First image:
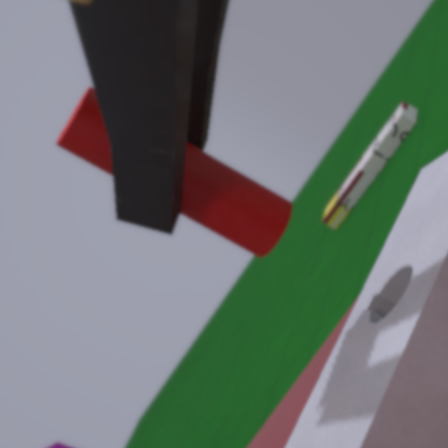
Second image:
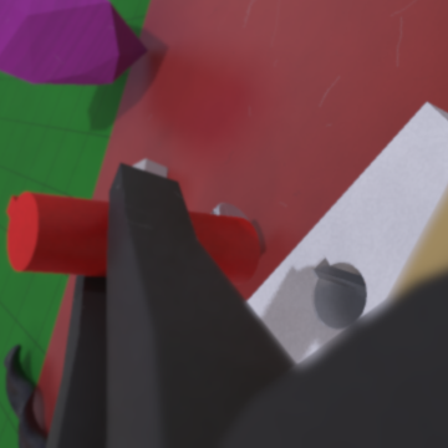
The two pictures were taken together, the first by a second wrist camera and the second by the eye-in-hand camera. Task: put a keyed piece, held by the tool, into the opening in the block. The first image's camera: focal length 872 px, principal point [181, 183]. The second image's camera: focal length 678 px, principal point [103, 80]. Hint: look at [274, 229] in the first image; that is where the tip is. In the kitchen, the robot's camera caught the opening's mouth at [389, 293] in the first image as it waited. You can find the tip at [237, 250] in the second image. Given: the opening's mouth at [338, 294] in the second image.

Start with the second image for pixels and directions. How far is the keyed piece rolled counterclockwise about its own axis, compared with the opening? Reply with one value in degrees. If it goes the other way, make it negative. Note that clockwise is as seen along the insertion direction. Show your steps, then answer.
Across its tip, its midline runs from [225, 277] to [250, 222]
Matched to the opening, that would run from [222, 273] to [253, 226]
So it's rolled about 11° counterclockwise
Answer: +11

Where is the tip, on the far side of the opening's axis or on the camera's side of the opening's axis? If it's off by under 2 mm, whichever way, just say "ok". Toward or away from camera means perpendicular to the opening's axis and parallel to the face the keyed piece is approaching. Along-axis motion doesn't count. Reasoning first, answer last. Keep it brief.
The second image: tip at [237, 250], opening at [338, 294]
The first image: tip at [274, 229], opening at [389, 293]
Let g be the gap along the axis, d the offset away from the second image's camera, and s the offset downward in the second image
s ≈ -2.2 mm
In the second image it looks 18.6 mm out along the axis: 0.66 g + 0.75 d + 0.01 s = 18.6
In the first image it looks 24.1 mm out along the axis: 0.95 g + 0.13 d - 0.27 s = 24.1
Solving: g = 24.3 mm, d = 3.5 mm
Answer: Far side

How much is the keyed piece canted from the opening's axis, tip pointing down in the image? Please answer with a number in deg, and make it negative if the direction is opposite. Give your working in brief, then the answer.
Tip at [237, 250]
30 mm back along its center line: [96, 237]
If it were straight, that would be at [104, 207]
The difference has a component of 31.5 px down in the image
At about 6.12 px/mm, that's 31.5 / 6.12 = 5.1 mm
Its rear end leans asin(5.1 / 30) = 10° that way, so its tip points up in the image
Answer: -10

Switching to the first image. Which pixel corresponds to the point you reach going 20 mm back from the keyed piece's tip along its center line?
[184, 178]

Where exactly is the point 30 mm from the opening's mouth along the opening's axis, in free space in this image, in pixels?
[258, 203]

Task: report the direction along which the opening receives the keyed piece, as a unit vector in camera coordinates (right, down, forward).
[0.82, 0.56, 0.05]

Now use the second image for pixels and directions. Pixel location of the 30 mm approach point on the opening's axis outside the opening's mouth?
[223, 258]

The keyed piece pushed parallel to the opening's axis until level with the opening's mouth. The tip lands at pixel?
[326, 279]

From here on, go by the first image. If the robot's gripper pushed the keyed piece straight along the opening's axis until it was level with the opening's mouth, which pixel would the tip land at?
[377, 300]

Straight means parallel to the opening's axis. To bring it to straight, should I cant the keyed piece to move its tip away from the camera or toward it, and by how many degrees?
Tip toward the camera, 9°

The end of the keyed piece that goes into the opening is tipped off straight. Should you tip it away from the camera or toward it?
toward
